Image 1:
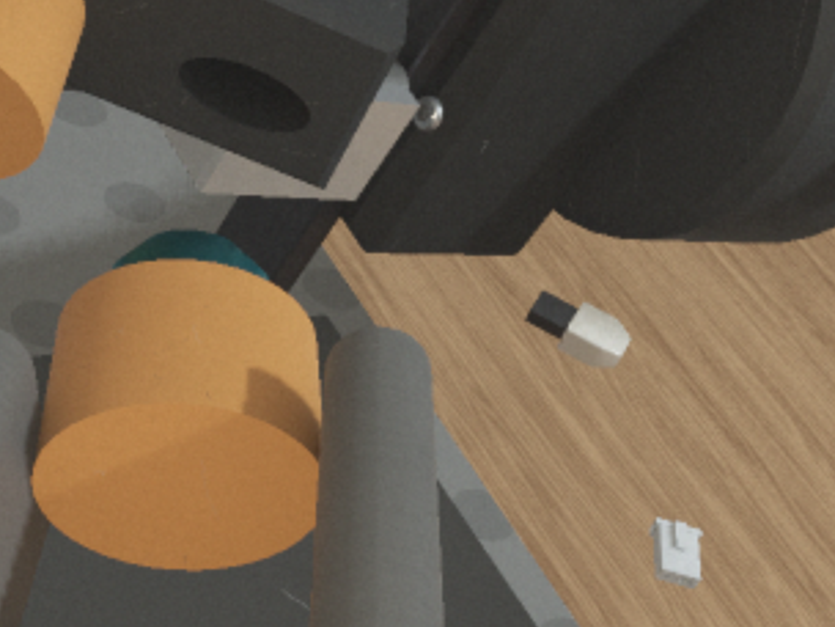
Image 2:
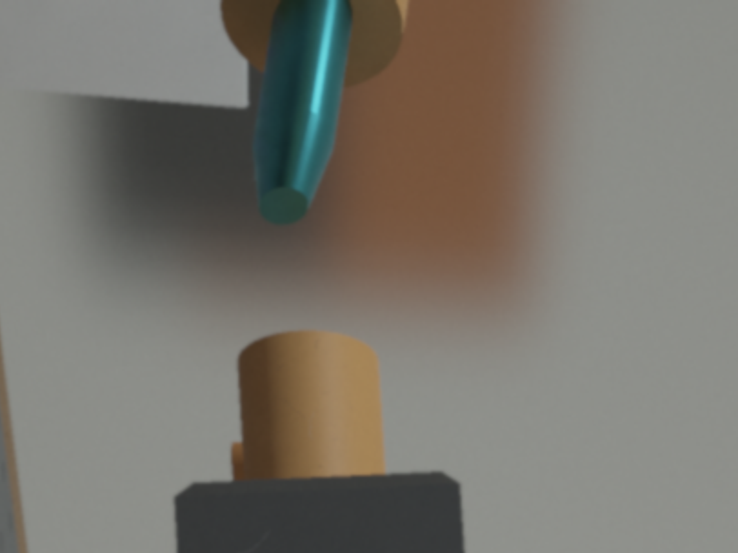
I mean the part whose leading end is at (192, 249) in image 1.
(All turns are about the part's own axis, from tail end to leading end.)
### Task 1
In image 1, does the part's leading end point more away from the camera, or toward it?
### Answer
away

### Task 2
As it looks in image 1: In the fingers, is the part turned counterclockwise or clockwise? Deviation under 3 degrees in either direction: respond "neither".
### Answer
clockwise

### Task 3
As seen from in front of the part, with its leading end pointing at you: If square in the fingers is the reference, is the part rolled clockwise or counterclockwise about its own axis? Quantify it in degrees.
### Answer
8 degrees counterclockwise

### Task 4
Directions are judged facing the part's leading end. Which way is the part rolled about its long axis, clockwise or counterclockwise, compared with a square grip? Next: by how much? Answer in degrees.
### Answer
8 degrees counterclockwise

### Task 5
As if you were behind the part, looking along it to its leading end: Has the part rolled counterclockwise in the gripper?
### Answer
no
